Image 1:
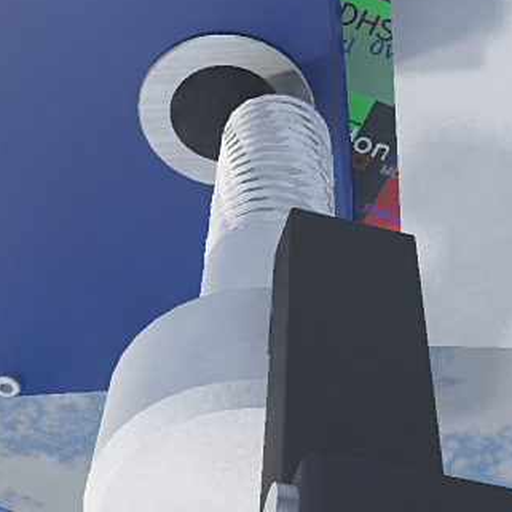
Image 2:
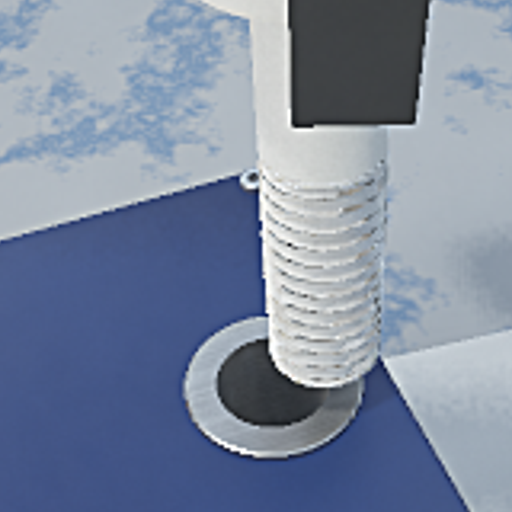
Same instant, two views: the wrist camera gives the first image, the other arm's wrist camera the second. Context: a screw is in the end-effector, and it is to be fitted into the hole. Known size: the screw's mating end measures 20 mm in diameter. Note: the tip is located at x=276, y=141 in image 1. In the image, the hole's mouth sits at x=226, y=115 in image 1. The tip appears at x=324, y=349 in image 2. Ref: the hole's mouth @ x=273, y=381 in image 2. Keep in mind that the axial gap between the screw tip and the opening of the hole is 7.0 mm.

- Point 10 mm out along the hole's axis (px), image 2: x=271, y=345

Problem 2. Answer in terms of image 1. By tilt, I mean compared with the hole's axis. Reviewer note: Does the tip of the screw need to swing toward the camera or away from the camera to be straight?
The tip needs to swing 5° toward the camera.

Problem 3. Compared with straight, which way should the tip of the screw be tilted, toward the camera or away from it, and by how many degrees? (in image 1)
Toward the camera, 5°
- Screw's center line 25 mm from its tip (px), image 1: x=273, y=214
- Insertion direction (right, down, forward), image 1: [0.00, -0.53, 0.85]
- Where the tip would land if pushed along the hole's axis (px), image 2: x=324, y=374
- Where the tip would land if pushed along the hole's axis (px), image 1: x=277, y=121
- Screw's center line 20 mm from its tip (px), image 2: x=324, y=263
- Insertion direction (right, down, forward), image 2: [0.03, 0.60, 0.80]

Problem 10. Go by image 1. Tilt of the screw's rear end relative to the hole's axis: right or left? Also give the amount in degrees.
0°

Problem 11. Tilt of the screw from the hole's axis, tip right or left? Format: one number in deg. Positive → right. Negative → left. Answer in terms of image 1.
0
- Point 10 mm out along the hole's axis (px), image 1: x=222, y=144

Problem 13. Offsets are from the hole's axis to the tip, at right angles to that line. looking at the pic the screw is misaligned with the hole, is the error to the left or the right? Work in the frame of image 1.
to the right

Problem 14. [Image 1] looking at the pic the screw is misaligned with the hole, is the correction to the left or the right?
to the left

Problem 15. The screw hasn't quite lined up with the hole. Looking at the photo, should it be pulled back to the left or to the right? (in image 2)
It should be pulled back to the left.

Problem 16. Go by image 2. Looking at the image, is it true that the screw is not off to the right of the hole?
No

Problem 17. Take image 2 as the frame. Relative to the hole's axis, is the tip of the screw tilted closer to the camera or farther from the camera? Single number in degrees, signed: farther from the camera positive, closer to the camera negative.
-5

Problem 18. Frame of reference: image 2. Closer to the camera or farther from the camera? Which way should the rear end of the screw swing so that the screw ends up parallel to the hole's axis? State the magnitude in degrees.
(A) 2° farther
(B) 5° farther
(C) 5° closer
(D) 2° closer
C
